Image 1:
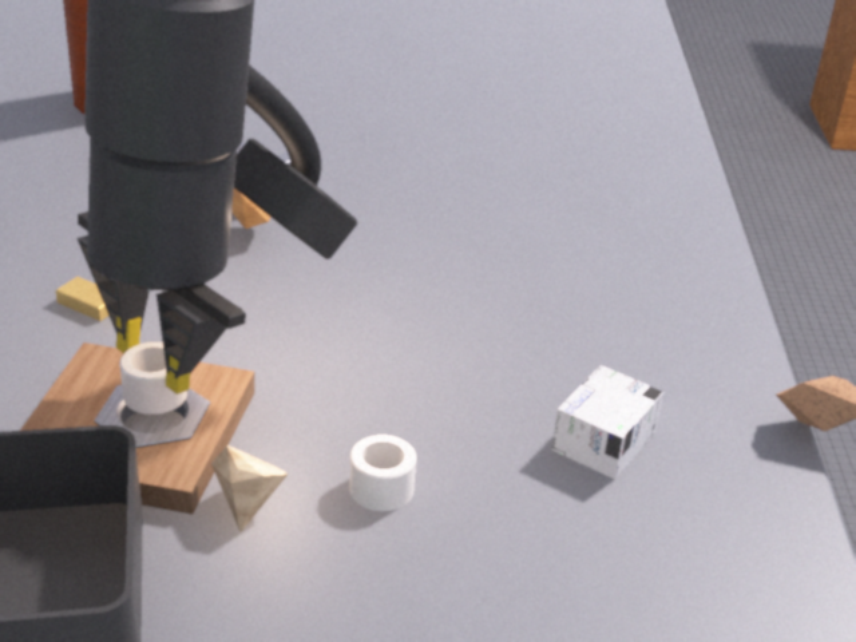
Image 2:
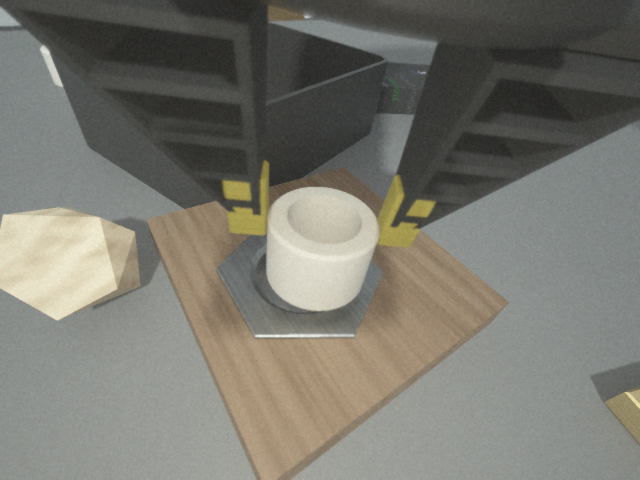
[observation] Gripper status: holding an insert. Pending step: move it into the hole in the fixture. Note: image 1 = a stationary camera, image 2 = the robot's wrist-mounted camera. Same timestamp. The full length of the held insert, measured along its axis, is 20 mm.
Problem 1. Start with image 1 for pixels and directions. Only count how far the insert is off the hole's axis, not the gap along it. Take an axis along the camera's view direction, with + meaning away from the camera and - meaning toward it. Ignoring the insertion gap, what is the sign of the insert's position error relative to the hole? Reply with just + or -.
+

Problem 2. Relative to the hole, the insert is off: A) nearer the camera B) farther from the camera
B

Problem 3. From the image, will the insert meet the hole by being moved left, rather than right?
Yes
